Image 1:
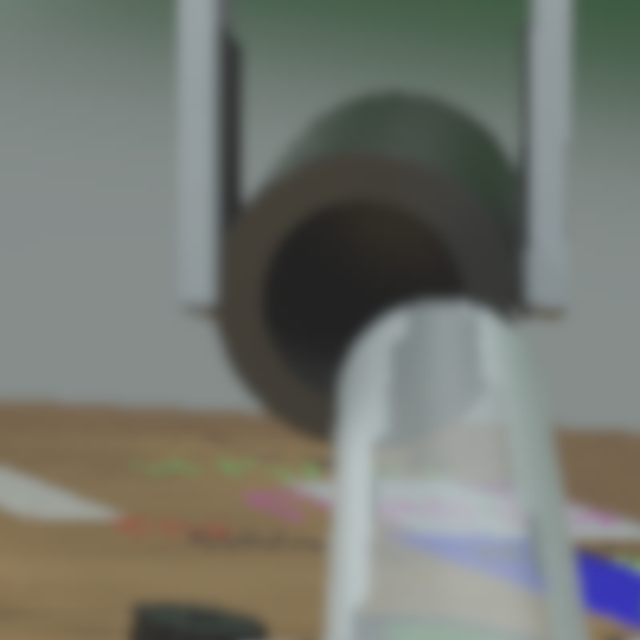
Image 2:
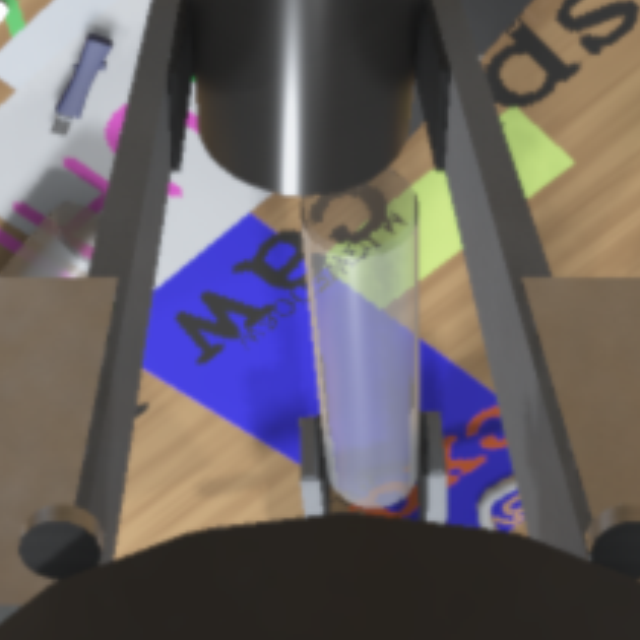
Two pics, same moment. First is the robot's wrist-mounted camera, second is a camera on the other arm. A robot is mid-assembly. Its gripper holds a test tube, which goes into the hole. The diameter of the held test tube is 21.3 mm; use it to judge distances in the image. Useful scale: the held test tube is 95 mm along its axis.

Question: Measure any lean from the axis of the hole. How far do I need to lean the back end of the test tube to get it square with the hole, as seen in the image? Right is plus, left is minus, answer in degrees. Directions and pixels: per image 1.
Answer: -4°
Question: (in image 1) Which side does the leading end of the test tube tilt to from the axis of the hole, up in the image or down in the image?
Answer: Up
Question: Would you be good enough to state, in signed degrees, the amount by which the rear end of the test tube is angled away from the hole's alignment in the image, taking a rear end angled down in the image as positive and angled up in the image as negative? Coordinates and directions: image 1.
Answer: +4°
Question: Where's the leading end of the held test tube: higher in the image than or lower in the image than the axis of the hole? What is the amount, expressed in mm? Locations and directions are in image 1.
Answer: 4.6 mm lower
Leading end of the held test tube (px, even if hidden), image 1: (441, 400)
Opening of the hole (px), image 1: (363, 303)
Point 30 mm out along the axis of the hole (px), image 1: (337, 363)
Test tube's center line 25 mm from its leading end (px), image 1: (446, 479)
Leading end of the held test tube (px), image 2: (359, 204)
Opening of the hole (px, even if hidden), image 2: (303, 118)
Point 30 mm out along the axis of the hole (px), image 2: (300, 240)
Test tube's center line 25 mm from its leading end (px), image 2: (363, 286)
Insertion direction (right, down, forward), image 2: [0.00, -0.77, -0.63]
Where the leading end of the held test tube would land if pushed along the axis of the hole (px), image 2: (365, 98)
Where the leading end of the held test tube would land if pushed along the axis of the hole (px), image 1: (455, 345)
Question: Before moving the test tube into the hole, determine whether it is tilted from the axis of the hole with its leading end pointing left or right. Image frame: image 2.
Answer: Left
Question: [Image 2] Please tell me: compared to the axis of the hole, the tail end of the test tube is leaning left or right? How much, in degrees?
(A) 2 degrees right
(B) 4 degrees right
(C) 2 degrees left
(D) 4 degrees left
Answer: B
